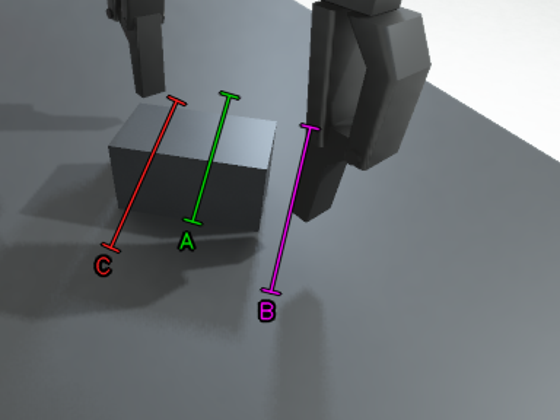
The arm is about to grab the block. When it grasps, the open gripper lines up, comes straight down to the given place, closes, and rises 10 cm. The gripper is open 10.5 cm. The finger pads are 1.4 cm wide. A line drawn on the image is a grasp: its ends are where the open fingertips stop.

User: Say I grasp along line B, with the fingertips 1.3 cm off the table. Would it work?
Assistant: No.
